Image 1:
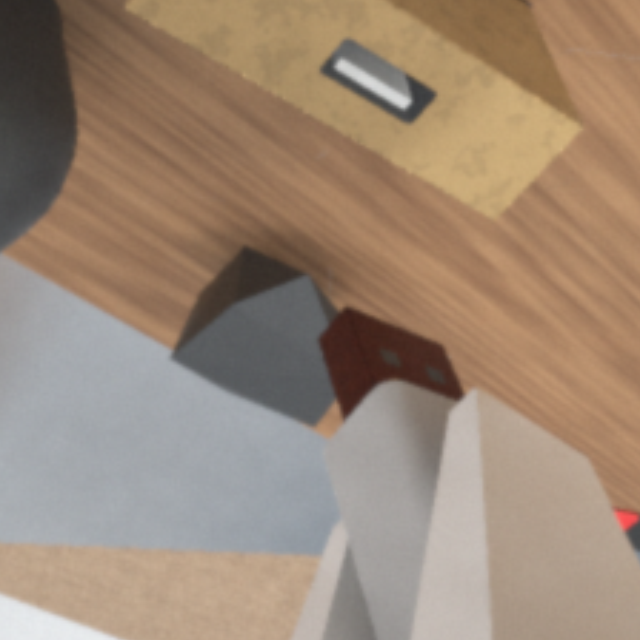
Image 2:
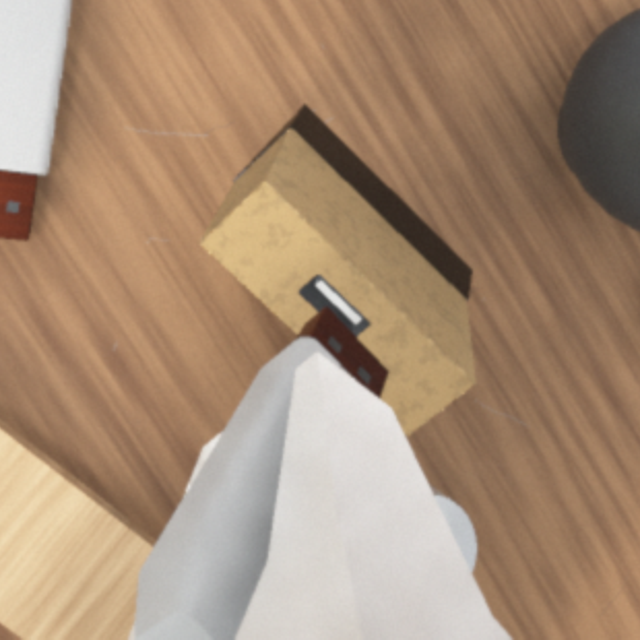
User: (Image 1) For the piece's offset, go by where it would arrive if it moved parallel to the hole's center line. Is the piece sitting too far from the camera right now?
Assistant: Yes
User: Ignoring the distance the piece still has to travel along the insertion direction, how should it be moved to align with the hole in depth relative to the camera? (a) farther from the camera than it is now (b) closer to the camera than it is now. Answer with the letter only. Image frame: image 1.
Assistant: b
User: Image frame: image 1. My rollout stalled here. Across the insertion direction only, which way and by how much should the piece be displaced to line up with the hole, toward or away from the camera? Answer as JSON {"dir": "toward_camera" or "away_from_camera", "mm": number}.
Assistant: {"dir": "toward_camera", "mm": 10}
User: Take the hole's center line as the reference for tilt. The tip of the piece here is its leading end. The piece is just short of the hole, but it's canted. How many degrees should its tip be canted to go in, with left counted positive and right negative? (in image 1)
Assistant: -8°
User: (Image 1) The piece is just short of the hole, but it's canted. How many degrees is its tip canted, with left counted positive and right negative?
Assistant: +8°
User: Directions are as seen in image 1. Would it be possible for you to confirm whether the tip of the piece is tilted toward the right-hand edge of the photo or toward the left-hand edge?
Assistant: It is tilted toward the left-hand edge.
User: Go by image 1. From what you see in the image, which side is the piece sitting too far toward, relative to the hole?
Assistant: The left
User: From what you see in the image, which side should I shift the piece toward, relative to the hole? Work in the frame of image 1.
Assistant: The right
